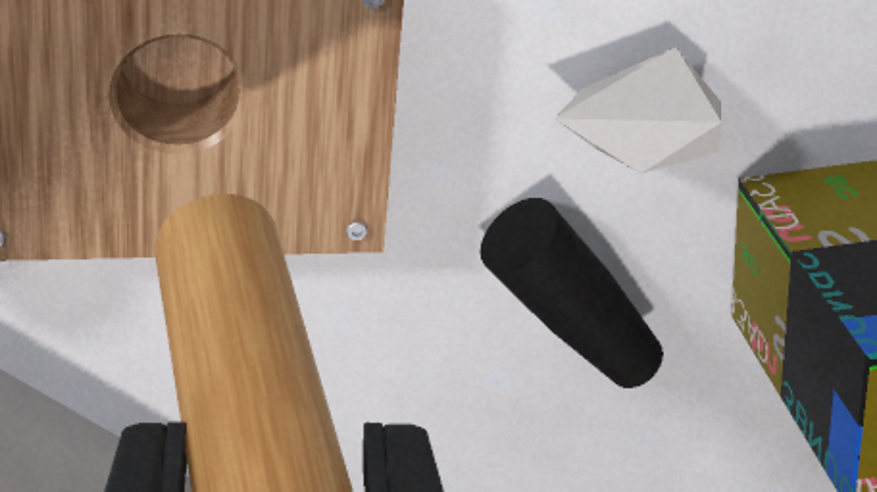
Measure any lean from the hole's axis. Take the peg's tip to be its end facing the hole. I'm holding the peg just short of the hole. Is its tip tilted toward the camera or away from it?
Toward the camera.

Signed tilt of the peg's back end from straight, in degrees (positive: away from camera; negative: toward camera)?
+3°

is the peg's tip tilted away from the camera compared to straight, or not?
no

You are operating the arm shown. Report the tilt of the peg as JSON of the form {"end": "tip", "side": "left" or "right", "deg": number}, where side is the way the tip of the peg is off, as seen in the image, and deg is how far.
{"end": "tip", "side": "left", "deg": 7}

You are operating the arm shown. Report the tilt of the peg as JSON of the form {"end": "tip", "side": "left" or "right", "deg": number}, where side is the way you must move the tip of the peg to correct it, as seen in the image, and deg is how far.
{"end": "tip", "side": "right", "deg": 7}

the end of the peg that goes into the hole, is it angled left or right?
left

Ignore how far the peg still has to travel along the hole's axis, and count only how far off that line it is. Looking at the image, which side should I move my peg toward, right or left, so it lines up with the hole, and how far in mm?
Left, 5.4 mm
